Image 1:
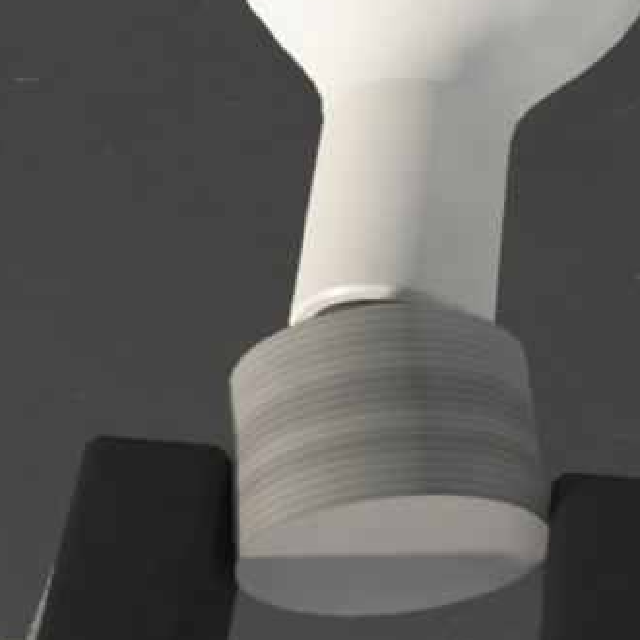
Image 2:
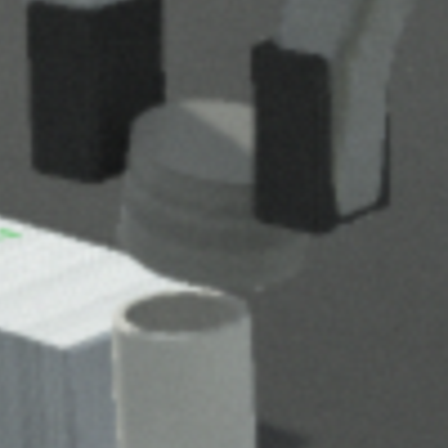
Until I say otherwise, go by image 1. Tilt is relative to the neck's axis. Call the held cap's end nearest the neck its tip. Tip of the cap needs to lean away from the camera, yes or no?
No
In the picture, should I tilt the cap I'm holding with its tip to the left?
No
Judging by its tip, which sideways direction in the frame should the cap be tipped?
Right
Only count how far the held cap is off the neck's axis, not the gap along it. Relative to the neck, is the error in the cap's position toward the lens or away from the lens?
Toward the lens
